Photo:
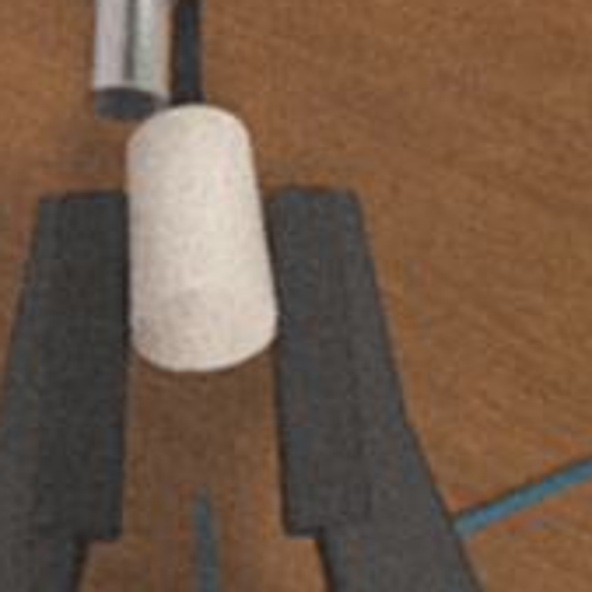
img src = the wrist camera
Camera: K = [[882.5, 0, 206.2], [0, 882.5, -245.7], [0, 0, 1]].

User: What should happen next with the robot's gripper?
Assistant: Swing the held cap's back end 4.1 degrees left and 15.6 degrees away from the camera, pivoting on its leading end. Move the held cap 7.8 mm left and 6.8 mm toward the camera. Then slide it straight on.
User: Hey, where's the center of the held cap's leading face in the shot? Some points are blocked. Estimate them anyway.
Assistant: (188, 146)
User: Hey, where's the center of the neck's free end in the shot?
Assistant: (126, 104)
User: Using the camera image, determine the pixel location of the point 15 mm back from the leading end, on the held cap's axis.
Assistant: (199, 263)
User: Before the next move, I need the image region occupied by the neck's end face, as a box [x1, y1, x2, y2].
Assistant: [82, 84, 169, 122]
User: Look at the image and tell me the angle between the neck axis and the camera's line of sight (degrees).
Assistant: 65.9 degrees
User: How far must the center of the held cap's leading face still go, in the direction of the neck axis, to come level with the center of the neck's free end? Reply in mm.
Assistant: 2.4 mm
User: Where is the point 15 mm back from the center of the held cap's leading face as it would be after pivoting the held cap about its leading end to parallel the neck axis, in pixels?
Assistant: (188, 280)
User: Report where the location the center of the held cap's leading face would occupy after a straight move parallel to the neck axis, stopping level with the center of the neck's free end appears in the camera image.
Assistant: (188, 127)
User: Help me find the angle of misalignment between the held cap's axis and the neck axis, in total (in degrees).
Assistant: 16.1 degrees
